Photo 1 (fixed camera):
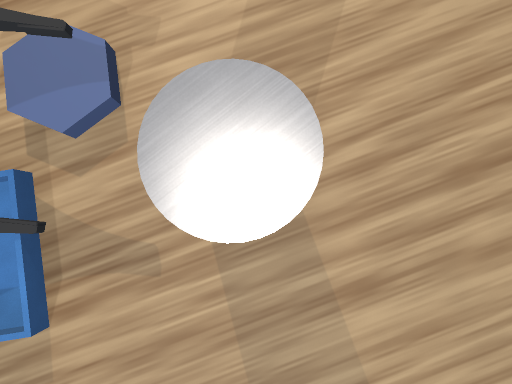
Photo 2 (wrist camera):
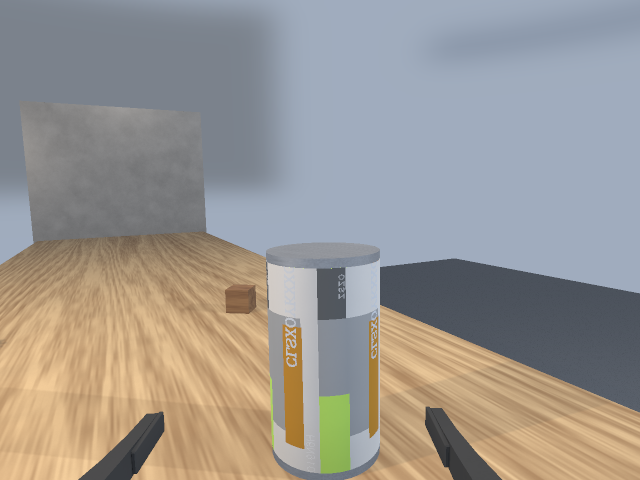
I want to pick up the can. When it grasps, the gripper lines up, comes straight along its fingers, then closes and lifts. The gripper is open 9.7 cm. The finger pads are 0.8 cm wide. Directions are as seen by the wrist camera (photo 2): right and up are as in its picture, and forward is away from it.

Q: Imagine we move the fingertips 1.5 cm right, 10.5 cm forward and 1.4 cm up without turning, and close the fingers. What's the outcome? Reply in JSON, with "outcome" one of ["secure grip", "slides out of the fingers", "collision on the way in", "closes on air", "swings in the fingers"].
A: {"outcome": "secure grip"}

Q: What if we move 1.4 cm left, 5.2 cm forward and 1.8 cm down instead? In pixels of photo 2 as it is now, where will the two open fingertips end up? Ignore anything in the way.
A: [174, 412] and [369, 408]

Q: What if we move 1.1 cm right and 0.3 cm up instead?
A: [193, 413] and [453, 408]

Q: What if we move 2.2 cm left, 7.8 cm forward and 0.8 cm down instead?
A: [176, 373] and [350, 370]

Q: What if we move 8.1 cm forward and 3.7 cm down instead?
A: [217, 424] and [388, 420]

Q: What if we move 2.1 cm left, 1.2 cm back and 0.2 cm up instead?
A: [90, 429] and [373, 424]

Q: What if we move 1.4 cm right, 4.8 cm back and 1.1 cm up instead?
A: [150, 457] and [526, 450]

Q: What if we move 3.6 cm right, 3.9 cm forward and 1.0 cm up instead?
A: [272, 363] and [481, 359]

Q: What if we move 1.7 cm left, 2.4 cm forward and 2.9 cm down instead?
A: [145, 464] and [370, 459]
